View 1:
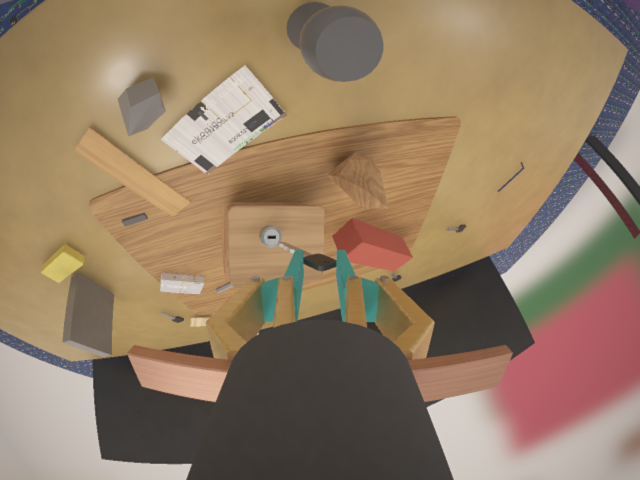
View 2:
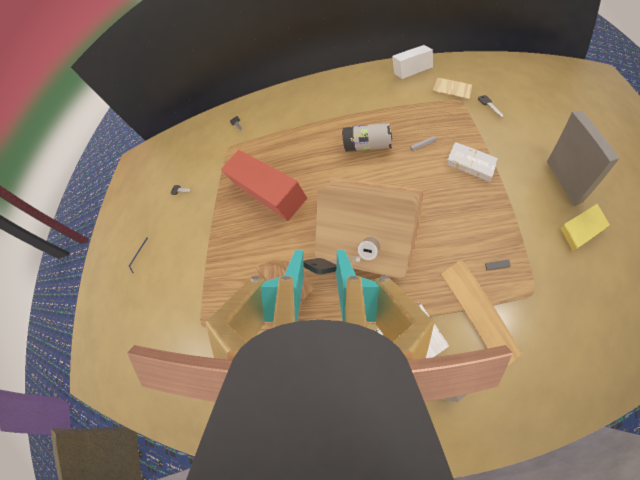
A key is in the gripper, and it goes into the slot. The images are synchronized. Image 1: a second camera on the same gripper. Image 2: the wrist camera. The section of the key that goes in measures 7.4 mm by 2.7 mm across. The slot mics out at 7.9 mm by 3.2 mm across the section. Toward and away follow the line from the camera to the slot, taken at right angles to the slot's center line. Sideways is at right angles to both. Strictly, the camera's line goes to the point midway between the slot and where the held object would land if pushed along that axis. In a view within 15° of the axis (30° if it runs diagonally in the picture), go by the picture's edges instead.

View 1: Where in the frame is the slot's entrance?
(271, 237)

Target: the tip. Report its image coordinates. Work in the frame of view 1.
(278, 243)

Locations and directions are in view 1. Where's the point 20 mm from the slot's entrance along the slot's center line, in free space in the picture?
(278, 241)

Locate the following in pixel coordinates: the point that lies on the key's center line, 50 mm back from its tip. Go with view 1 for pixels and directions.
(327, 265)

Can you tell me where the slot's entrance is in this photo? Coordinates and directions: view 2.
(367, 250)

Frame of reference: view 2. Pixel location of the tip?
(360, 258)

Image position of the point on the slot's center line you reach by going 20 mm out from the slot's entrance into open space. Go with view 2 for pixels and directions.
(361, 259)

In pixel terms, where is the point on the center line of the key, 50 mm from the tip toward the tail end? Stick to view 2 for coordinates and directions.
(312, 267)

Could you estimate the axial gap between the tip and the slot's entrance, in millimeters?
21 mm

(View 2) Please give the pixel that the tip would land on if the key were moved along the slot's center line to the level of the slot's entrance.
(367, 248)

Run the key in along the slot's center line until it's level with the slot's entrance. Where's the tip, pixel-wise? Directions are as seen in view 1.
(272, 239)

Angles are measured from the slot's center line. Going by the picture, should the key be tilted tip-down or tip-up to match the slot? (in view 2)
tip-up

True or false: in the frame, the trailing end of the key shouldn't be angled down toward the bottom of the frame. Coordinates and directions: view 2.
False

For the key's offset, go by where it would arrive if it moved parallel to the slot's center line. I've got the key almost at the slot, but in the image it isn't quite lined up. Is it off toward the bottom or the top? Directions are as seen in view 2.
top

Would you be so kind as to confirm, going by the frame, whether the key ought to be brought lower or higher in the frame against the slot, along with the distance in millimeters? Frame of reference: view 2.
Lower, 2 mm

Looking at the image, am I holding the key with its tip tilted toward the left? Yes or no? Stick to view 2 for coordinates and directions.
No

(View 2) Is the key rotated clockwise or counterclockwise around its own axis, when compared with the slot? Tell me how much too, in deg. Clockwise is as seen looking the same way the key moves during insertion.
Hard to tell from this view: somewhere between 16.0° clockwise and 13.0° counterclockwise. I'd look again from closer, or from another side.

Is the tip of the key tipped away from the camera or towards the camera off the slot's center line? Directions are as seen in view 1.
towards

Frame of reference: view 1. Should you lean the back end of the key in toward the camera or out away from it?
toward
